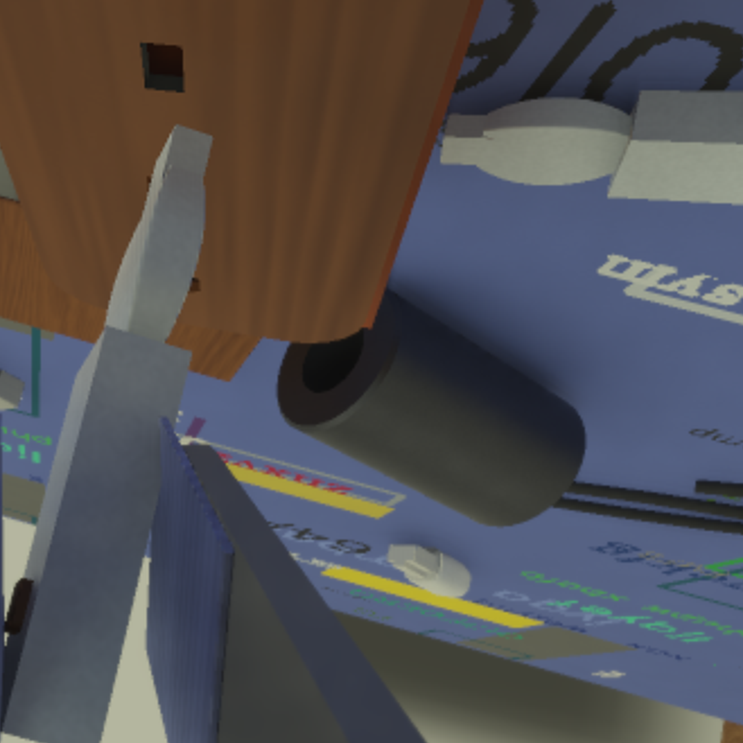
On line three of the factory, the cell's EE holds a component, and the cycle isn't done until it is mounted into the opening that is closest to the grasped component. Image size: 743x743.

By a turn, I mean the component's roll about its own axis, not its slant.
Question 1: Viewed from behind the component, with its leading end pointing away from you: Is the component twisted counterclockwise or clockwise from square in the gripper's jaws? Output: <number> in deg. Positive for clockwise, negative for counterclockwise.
9.2
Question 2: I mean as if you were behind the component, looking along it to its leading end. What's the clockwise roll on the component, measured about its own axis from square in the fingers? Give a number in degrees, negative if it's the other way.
9.2
